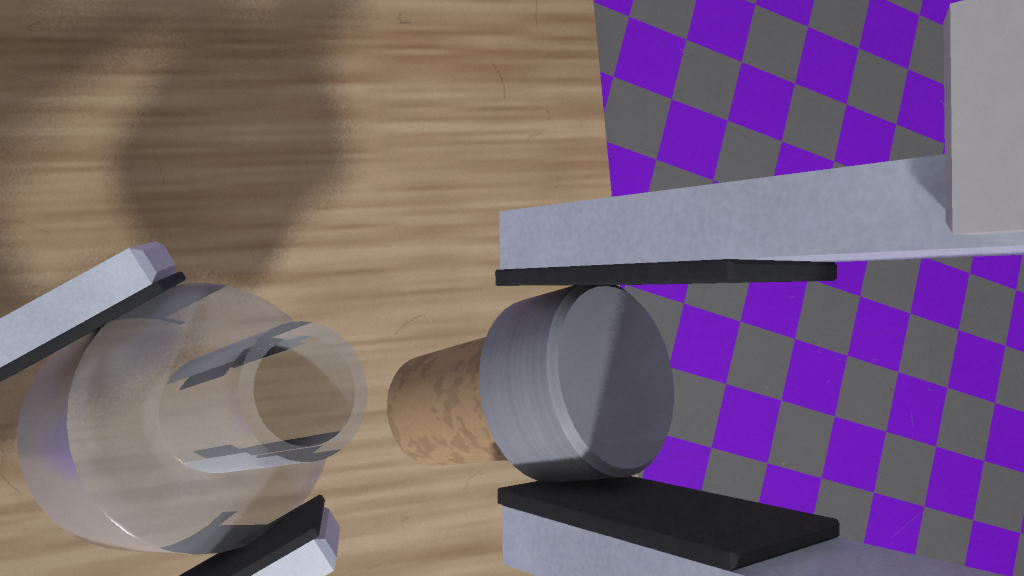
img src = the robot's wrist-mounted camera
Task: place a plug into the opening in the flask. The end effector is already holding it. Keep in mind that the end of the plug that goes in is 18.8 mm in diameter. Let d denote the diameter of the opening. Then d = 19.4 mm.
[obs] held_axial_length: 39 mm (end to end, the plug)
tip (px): (431, 410)
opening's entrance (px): (306, 390)
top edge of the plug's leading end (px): (420, 356)
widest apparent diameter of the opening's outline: 111 px
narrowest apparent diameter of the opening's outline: 101 px
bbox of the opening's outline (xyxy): [253, 336, 355, 446]
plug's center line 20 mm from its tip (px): (518, 394)
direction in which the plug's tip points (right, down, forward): [-0.70, 0.21, 0.68]
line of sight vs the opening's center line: 27.7°
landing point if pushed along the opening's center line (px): (360, 422)
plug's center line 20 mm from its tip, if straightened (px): (509, 396)
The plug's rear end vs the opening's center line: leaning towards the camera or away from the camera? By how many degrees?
5.5° away
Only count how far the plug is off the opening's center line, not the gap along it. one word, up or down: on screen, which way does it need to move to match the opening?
up
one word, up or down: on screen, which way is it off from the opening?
down
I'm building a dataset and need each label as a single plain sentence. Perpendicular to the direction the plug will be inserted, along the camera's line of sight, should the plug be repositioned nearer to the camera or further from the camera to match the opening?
It should be repositioned nearer to the camera.
